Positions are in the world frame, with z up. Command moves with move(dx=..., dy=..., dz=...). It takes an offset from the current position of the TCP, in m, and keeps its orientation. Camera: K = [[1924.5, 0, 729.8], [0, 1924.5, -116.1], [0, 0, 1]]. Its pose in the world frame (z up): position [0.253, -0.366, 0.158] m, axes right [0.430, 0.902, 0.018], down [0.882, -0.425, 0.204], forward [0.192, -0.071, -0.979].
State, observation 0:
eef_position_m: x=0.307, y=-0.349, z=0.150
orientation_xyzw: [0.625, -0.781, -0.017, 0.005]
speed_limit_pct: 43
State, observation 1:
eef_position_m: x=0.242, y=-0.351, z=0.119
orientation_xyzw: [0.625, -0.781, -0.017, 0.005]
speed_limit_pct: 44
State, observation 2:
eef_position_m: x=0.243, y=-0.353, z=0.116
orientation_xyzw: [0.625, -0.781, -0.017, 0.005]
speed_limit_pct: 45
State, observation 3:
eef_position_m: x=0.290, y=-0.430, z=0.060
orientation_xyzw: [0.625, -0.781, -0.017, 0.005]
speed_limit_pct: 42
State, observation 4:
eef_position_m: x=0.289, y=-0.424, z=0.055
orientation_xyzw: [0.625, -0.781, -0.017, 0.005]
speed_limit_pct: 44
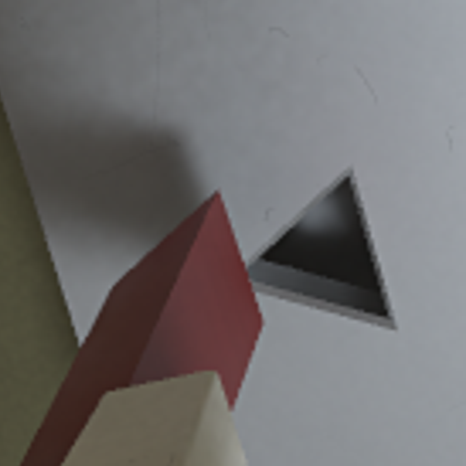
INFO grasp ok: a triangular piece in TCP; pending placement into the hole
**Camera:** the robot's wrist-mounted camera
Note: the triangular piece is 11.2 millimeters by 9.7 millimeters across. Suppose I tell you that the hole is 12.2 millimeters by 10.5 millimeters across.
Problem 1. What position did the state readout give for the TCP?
x=0.289, y=-0.424, z=0.055
